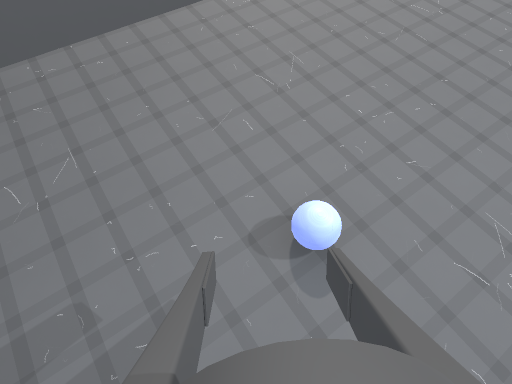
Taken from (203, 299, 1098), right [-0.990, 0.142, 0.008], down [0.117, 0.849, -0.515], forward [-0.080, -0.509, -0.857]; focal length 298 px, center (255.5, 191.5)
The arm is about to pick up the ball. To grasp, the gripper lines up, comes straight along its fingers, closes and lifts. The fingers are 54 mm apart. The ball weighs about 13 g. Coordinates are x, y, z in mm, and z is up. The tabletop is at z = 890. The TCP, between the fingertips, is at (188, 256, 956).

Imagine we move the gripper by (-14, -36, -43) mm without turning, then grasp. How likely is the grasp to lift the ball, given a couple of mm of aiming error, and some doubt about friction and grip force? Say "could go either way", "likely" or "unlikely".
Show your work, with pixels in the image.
Open fingertips: (239, 231) and (319, 229)
Their height above the table: 22 mm
Way in: a finger hits the ball at (323, 231).
Answer: unlikely

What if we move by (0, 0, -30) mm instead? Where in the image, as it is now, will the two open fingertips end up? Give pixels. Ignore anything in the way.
(221, 282) and (315, 279)

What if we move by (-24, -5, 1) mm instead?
(263, 250) and (371, 247)

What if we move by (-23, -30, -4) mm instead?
(253, 209) and (350, 207)

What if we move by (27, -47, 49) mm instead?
(129, 130) and (259, 128)

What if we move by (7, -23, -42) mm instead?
(208, 252) and (292, 250)

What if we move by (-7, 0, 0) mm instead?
(230, 264) and (341, 261)
